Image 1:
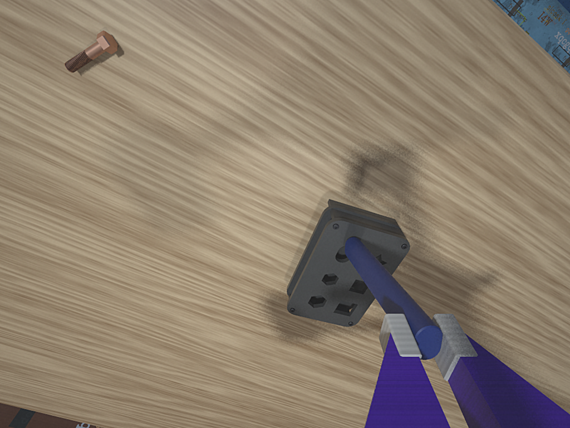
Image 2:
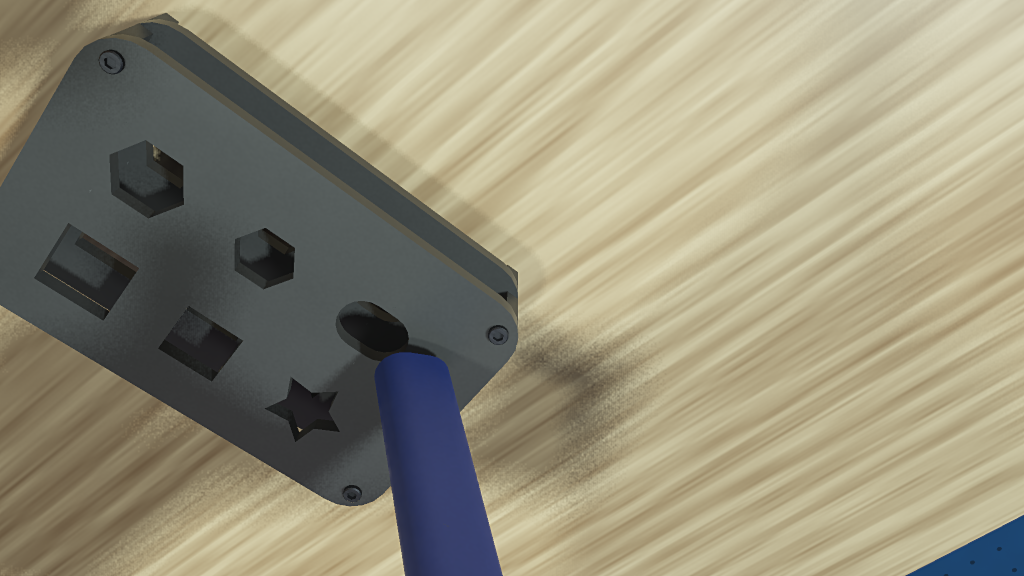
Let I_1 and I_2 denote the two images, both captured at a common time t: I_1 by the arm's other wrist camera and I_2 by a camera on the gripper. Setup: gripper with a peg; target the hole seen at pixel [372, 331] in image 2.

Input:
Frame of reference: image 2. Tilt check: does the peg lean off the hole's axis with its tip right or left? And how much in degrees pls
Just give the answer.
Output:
left, 16°

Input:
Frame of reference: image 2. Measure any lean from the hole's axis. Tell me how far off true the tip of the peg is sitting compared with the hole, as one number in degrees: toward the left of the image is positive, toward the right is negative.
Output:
16°

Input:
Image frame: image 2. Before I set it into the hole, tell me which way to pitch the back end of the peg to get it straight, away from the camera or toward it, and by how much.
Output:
Toward the camera by 5°

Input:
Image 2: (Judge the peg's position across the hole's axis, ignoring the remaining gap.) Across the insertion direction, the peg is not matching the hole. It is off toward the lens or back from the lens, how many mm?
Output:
Back from the lens, 4.3 mm.

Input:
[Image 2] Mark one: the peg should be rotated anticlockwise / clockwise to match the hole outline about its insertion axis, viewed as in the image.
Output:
clockwise

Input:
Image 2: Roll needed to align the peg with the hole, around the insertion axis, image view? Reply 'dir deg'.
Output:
cw 19
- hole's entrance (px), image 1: (344, 254)
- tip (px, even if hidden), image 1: (352, 247)
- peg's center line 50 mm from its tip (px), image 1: (381, 284)
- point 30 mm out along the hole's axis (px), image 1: (352, 285)
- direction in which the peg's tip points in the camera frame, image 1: [-0.07, -0.27, 0.96]
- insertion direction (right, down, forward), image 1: [0.00, -0.52, 0.85]
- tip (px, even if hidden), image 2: (411, 373)
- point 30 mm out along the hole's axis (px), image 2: (345, 417)
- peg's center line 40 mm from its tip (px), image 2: (445, 533)
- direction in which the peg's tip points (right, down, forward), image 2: [-0.23, -0.57, 0.79]
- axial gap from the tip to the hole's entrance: 0.0048 m
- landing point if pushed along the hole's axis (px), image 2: (414, 361)
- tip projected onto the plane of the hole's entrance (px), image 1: (351, 243)

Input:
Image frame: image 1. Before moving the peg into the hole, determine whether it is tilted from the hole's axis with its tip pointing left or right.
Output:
left

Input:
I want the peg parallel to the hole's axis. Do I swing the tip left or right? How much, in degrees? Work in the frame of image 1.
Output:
right, 9°
